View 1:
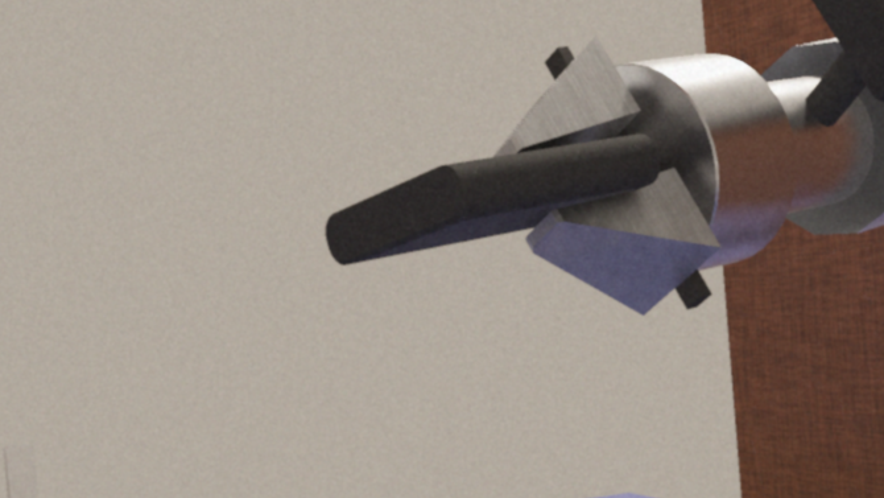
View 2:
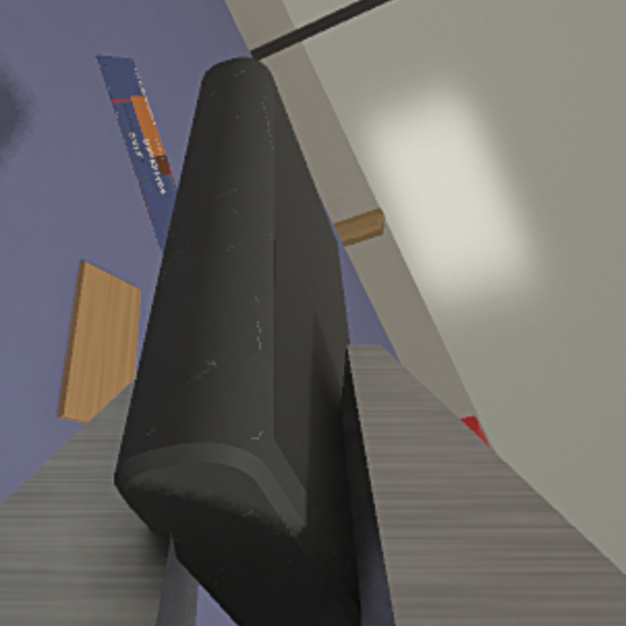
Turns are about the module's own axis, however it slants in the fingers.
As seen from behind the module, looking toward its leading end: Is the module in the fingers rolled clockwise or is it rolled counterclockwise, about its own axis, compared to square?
counterclockwise
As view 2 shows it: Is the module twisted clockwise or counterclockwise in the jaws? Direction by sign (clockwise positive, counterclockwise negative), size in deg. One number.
-19
